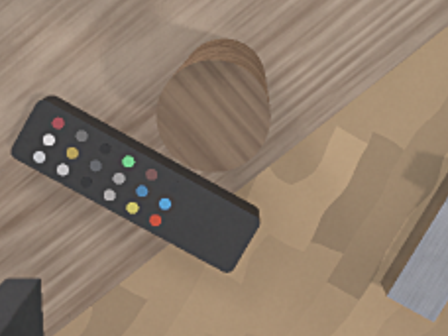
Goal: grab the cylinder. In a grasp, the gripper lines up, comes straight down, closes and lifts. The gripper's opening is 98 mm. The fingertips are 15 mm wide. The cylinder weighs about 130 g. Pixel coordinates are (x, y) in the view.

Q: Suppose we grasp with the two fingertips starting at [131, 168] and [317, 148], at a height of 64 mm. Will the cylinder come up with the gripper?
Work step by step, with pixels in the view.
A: Way in: clear.
The fingers overlap it by 36 mm from their tips.
They only catch its edge, so the first finger pushes it aside.
Answer: No
